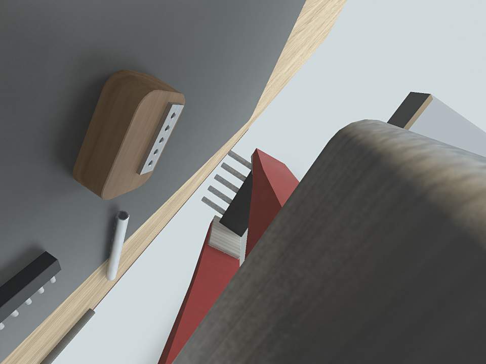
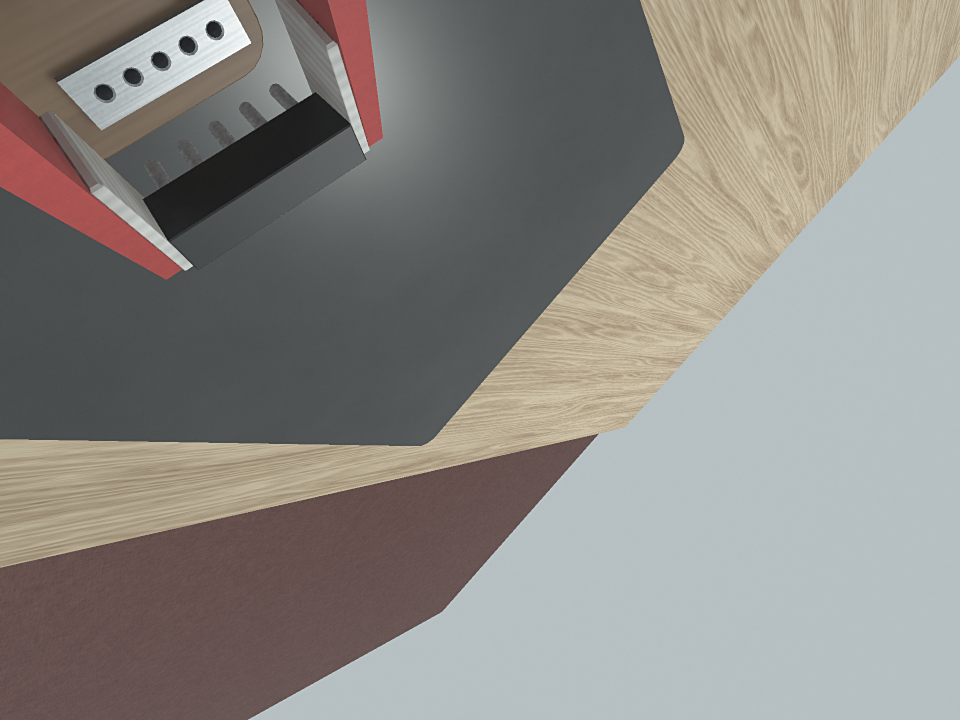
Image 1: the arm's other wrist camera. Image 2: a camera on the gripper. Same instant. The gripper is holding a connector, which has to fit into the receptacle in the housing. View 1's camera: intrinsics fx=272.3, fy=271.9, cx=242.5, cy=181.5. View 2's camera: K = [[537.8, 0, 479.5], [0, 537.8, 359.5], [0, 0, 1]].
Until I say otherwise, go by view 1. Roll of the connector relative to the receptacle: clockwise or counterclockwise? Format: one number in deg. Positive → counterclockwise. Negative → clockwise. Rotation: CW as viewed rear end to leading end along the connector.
0
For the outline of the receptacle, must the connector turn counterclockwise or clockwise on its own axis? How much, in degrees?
0°
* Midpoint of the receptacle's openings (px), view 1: x=161, y=140
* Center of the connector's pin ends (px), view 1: x=215, y=176
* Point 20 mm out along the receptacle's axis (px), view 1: x=190, y=159
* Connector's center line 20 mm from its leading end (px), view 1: x=245, y=195
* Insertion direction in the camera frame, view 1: [-0.83, -0.55, 0.07]
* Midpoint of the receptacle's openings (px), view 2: x=161, y=61
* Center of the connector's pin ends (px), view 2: x=215, y=127
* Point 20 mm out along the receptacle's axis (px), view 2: x=188, y=94
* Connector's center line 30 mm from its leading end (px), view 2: x=272, y=195
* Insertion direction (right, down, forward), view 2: [-0.60, -0.66, 0.46]
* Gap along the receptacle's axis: 37.5 mm
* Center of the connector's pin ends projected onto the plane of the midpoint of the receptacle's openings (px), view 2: x=160, y=60
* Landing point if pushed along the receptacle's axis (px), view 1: x=161, y=140
